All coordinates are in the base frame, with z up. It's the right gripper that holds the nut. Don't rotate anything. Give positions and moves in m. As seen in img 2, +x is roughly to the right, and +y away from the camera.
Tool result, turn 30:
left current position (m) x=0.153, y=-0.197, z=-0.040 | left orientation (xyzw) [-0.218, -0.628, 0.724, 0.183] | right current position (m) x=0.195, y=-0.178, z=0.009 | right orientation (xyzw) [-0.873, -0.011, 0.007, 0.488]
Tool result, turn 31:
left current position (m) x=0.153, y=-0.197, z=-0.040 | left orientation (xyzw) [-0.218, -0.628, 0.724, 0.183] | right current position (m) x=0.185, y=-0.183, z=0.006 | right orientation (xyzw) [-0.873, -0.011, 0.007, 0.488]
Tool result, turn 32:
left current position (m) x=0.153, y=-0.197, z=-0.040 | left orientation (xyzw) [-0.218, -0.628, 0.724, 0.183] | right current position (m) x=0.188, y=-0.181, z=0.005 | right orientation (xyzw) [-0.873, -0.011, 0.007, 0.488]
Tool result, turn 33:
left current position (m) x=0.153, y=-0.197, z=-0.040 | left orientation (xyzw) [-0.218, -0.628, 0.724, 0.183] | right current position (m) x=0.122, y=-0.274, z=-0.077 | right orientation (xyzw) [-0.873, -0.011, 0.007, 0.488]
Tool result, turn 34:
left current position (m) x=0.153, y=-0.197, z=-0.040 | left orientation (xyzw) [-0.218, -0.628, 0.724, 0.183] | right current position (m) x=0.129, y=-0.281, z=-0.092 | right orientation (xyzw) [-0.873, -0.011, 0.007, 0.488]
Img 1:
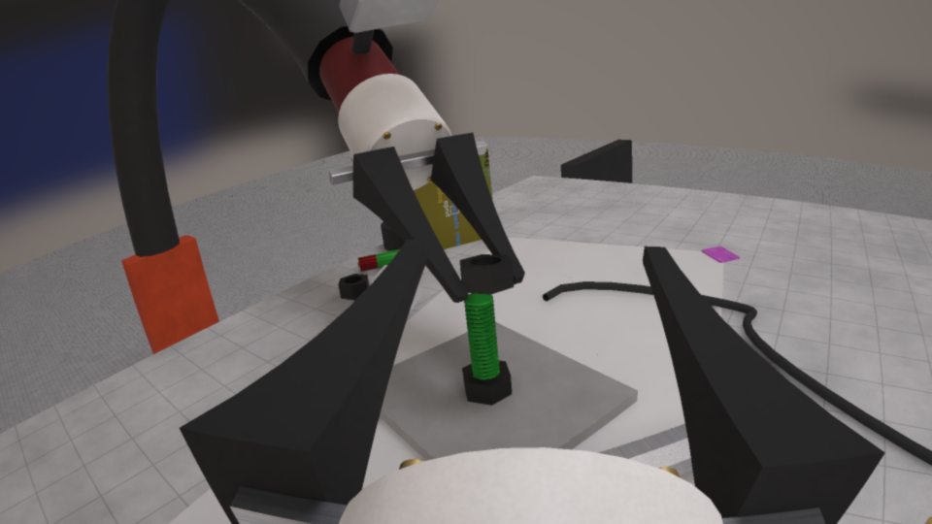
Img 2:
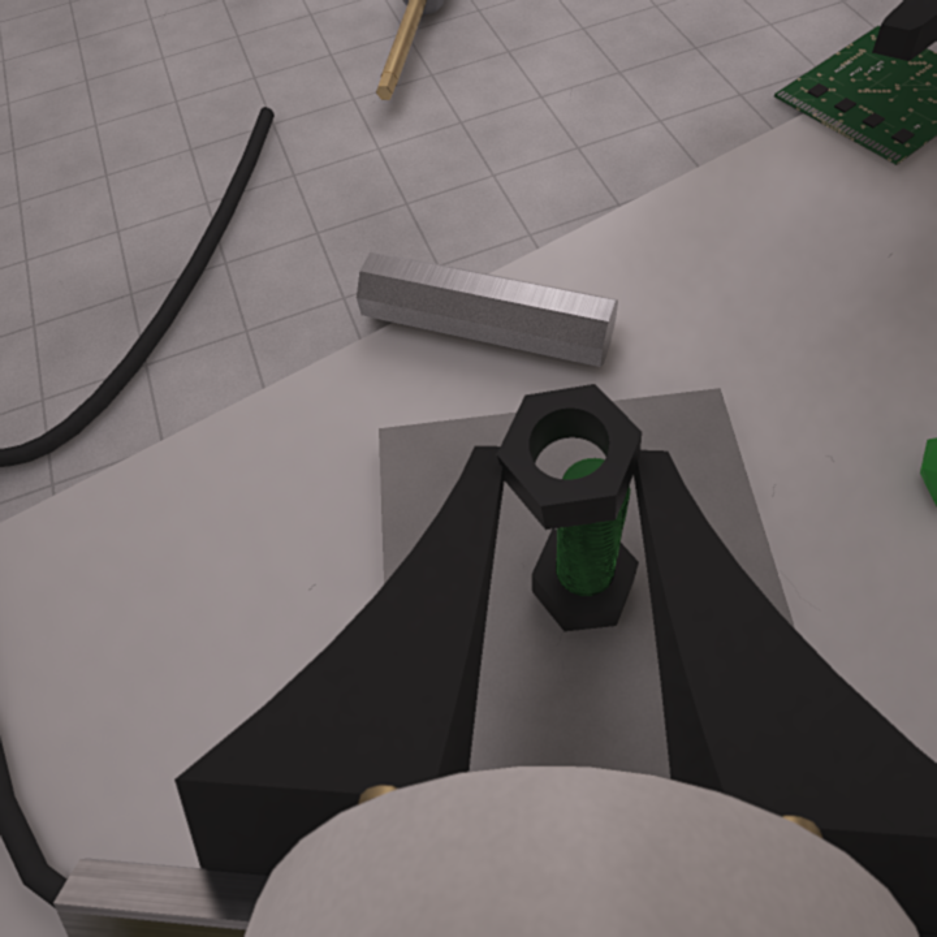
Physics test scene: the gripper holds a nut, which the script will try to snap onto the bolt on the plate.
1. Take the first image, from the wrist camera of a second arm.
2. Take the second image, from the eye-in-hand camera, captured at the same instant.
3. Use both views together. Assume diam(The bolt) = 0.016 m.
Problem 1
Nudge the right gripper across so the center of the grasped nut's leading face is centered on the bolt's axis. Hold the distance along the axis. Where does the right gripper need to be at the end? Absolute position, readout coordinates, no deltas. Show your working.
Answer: Now at x=0.129, y=-0.281, z=-0.092
Move by x=0.005, y=0.000, z=0.000
x: 0.129 + 0.005 = 0.134
y: -0.281 + 0.000 = -0.281
z: -0.092 + 0.000 = -0.092
=> x=0.134, y=-0.281, z=-0.092
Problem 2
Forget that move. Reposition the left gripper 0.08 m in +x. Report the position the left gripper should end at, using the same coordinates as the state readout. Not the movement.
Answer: x=0.233, y=-0.197, z=-0.040
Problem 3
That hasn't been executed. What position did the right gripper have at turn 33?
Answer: x=0.122, y=-0.274, z=-0.077
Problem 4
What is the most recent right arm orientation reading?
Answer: [-0.873, -0.011, 0.007, 0.488]
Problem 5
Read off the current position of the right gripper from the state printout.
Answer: x=0.129, y=-0.281, z=-0.092
